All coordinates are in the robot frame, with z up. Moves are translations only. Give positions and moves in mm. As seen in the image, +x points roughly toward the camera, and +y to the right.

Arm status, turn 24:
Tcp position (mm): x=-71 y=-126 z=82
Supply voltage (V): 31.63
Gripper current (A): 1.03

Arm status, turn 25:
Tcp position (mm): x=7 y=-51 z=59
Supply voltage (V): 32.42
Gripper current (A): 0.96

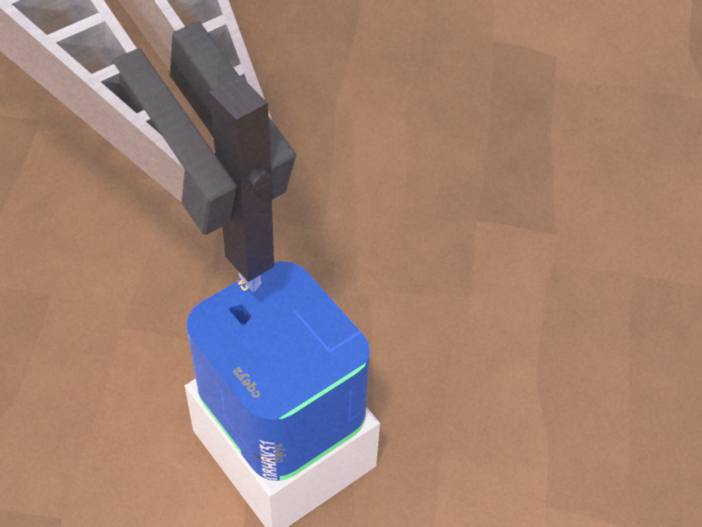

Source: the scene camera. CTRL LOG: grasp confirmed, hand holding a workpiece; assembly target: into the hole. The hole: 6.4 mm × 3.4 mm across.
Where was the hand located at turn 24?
x=-71 y=-126 z=82
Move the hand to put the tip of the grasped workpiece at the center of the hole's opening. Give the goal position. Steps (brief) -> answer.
Now at x=7 y=-51 z=59
Move by x=2 y=-3 z=-10
x: 7 + 2 = 9
y: -51 - 3 = -54
z: 59 - 10 = 49
Answer: x=9 y=-54 z=49
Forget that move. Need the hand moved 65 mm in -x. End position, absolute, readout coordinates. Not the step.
x=-58 y=-51 z=59
